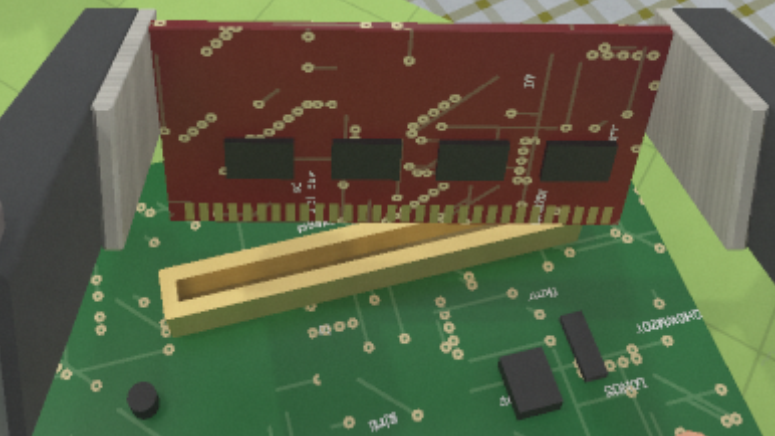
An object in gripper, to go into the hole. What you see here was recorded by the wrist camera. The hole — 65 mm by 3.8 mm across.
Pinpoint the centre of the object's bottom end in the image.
(394, 219)
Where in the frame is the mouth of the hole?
(373, 244)
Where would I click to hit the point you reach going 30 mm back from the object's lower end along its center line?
(408, 57)
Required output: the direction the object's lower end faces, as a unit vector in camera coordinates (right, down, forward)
[-0.01, 0.80, 0.59]
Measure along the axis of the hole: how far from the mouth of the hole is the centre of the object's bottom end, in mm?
22.7 mm
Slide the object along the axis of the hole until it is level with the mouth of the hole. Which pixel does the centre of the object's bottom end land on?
(391, 290)
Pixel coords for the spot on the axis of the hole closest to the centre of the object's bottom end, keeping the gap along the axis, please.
(374, 171)
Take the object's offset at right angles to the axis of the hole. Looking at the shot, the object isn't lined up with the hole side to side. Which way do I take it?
Left
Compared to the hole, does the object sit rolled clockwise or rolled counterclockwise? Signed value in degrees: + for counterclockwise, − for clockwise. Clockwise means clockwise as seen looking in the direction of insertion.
-13
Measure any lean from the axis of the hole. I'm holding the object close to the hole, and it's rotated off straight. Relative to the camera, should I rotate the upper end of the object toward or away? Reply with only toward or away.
toward
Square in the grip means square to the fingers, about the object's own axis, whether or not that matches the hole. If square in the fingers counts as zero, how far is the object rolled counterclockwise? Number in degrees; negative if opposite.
0
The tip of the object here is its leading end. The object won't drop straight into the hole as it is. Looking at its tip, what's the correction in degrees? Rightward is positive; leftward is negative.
+2°
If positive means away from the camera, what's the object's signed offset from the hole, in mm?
-7.7 mm
